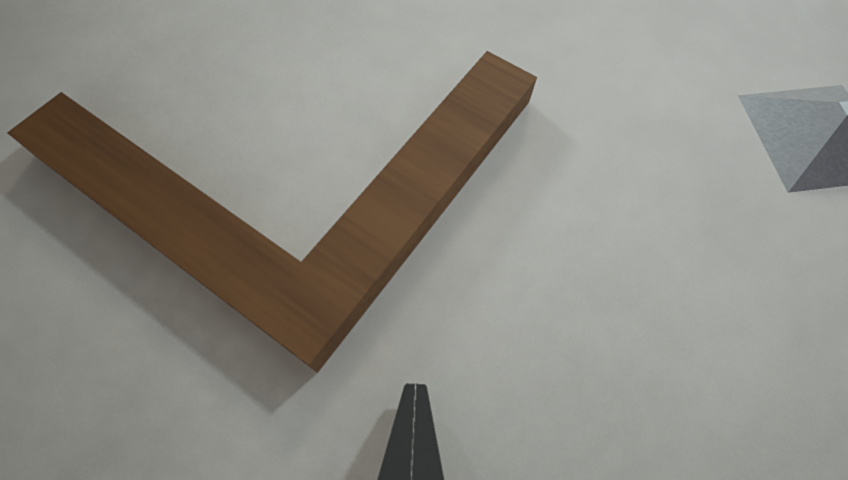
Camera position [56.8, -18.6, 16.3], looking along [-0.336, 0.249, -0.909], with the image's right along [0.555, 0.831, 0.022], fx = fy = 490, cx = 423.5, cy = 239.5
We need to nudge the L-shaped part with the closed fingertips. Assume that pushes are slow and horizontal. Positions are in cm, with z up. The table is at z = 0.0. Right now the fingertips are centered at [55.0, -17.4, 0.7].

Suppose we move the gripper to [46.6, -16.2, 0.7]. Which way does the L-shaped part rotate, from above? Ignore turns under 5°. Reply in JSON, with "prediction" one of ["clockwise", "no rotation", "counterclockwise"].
{"prediction": "counterclockwise"}

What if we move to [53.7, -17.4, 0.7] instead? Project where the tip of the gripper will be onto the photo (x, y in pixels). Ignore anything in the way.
[393, 353]

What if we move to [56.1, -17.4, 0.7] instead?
[434, 417]

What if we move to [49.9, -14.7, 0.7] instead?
[398, 223]
